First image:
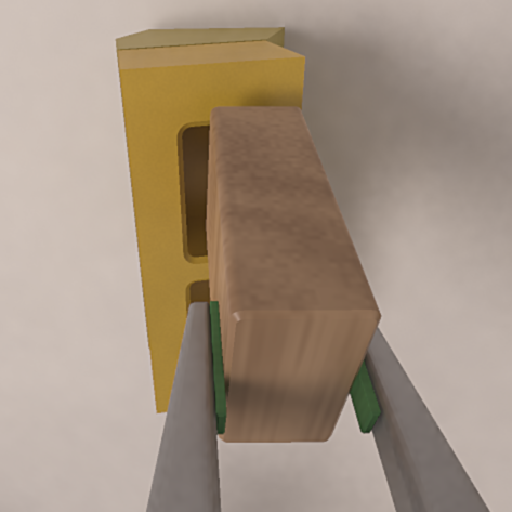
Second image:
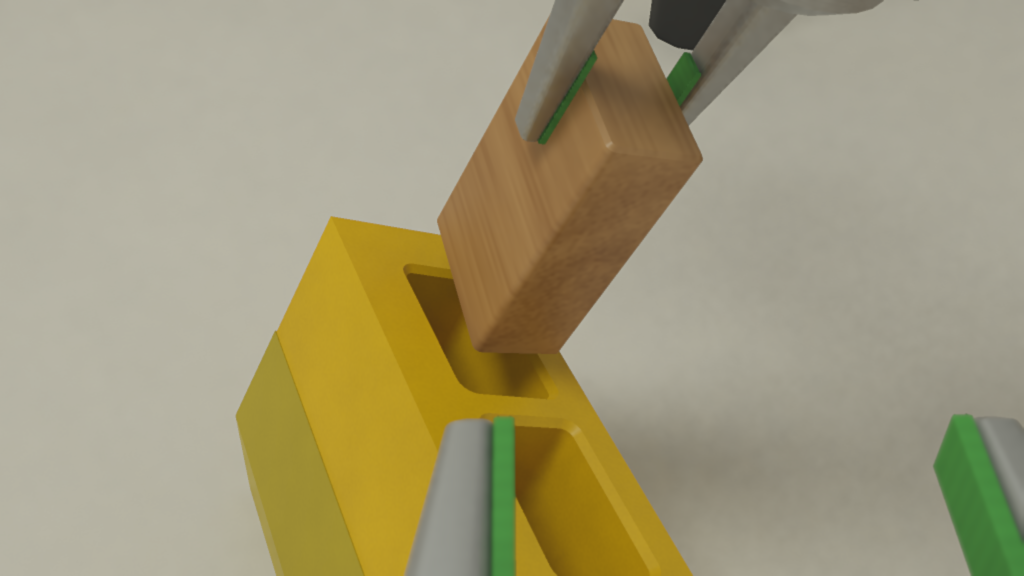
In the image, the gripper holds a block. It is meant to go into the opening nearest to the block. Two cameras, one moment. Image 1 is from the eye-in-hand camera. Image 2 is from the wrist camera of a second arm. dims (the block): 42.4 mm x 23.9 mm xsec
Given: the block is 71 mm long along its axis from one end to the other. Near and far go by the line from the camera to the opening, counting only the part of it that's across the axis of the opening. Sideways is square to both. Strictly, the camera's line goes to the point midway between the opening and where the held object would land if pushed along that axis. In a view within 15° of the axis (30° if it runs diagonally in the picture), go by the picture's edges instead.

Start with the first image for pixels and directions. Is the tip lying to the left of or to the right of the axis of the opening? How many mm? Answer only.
Right, 9.2 mm
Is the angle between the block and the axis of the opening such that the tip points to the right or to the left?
Right
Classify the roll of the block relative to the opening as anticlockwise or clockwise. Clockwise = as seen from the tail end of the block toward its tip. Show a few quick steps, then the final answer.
Across its tip, its midline runs from (211, 173) to (286, 173)
Matched to the opening, that would run from (211, 174) to (287, 172)
So it's rolled about 2° clockwise
Answer: Clockwise
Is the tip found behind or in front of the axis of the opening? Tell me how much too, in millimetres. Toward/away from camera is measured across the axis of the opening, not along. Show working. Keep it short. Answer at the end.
The first image: tip at (249, 173), opening at (226, 195)
The second image: tip at (495, 285), opening at (479, 329)
Let g be the gap along the axis, d the offset away from the first image's camera, and s the offset to the right in the first image
s ≈ 9.2 mm
In the first image it looks -2.5 mm out along the axis: 0.44 g + 0.9 d - 0.06 s = -2.5
In the second image it looks 11.5 mm out along the axis: 0.86 g - 0.18 d + 0.48 s = 11.5
Solving: g = 7.1 mm, d = -5.6 mm
Answer: In front, 5.6 mm
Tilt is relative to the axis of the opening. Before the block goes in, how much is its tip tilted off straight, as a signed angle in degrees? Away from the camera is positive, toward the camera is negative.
-8°
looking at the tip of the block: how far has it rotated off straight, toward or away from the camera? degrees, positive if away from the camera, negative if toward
-8°
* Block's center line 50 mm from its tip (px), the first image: (273, 303)
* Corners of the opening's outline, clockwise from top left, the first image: (182, 129), (268, 121), (263, 252), (188, 260)
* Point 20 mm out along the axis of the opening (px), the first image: (241, 223)
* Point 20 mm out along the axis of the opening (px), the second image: (515, 266)
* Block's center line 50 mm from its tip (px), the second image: (583, 148)
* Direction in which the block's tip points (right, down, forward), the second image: [-0.40, 0.60, 0.69]
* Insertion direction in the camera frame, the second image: [-0.45, 0.76, 0.48]
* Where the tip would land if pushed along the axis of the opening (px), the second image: (483, 306)
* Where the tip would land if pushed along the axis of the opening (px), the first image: (243, 165)
